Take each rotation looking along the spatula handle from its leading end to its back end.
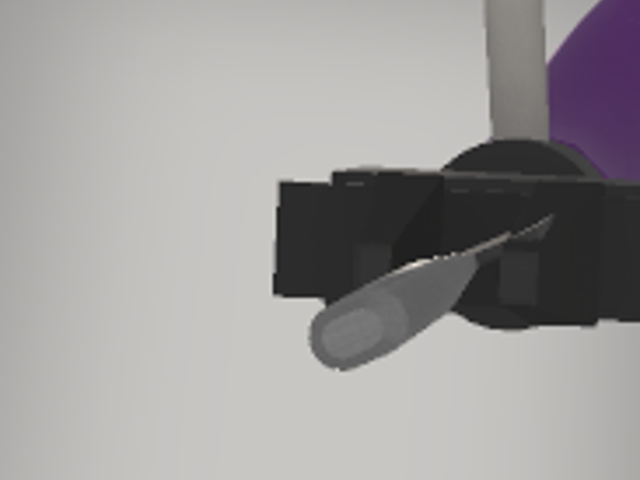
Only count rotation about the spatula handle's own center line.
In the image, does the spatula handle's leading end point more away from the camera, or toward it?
Toward
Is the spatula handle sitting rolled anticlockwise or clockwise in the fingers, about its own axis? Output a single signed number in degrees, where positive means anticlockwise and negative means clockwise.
26
